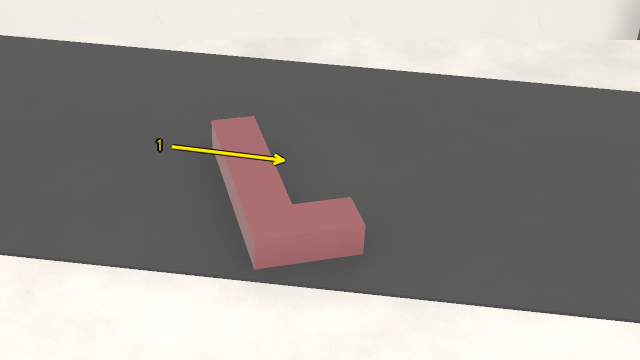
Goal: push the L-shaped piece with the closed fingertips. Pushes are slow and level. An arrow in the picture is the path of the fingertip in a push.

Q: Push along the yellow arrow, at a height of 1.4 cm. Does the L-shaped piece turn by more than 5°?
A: Yes
